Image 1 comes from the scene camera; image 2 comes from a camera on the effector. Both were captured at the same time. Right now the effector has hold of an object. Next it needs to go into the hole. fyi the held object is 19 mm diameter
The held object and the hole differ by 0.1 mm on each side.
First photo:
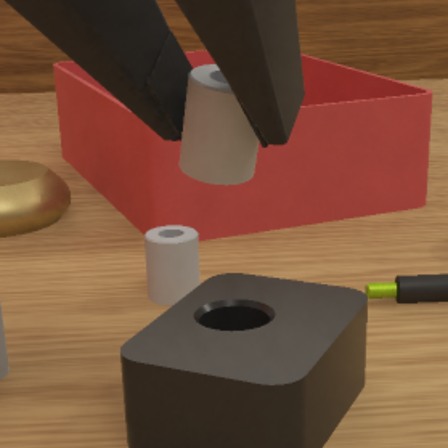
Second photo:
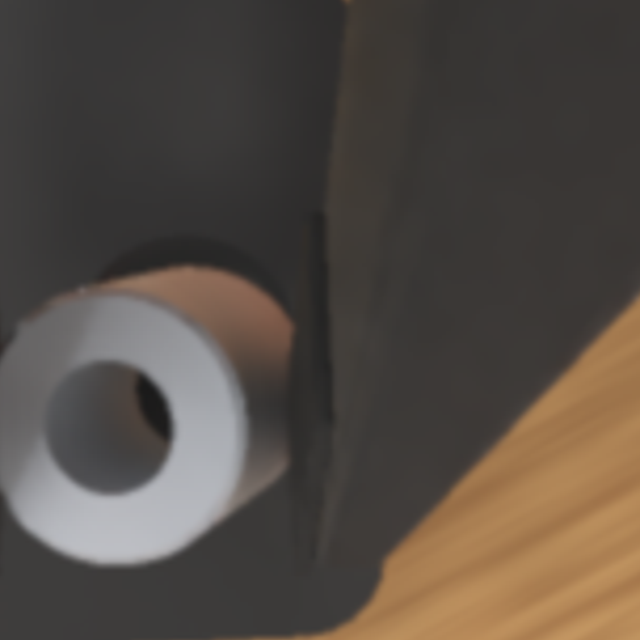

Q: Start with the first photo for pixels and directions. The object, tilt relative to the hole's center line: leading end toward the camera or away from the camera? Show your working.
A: If it were straight, the object would be seen about 76° from end-on
It's seen about 66° from end-on
Its tail end leans 76 - 66 = 10° toward the camera, so its leading end points away from the camera
Answer: away
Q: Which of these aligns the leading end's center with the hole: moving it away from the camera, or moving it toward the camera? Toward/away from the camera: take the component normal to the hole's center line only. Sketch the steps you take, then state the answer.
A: Leading end at (216, 168), hole at (234, 314)
Gap along the axis ≈ 41.2 mm
Pushed straight in, it lands at (221, 318)
Its miss has a component of 3.7 px toward the camera
Scale that way ≈ 1.45 px/mm
Offset = 3.7 / 1.45 = 2.6 mm
Answer: away
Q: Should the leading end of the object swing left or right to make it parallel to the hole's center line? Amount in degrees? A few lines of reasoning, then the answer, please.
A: Leading end at (216, 168)
20 mm back along its center line: (226, 92)
If it were straight, that would be at (214, 87)
The difference has a component of 12.5 px right
At about 4.13 px/mm, that's 12.5 / 4.13 = 3.0 mm
Its tail end leans asin(3.0 / 20) = 9° that way, so its leading end points left
Answer: 9 deg right
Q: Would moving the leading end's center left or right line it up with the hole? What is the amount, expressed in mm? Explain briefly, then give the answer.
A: Leading end at (216, 168), hole at (234, 314)
Gap along the axis ≈ 41.2 mm
Pushed straight in, it lands at (221, 318)
Its miss has a component of 13.1 px left
Scale that way ≈ 3.69 px/mm
Offset = 13.1 / 3.69 = 3.6 mm
Answer: 3.6 mm right
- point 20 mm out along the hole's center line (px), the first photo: (232, 244)
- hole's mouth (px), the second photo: (185, 349)
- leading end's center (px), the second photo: (192, 390)
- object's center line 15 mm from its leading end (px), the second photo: (142, 413)
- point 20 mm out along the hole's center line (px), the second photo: (178, 388)
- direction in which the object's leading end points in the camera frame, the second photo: [0.26, -0.19, 0.95]
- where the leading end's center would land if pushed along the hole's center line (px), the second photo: (204, 309)
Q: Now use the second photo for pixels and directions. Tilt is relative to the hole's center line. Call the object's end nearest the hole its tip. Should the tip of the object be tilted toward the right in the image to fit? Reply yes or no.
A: no
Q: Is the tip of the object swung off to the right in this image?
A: Yes.
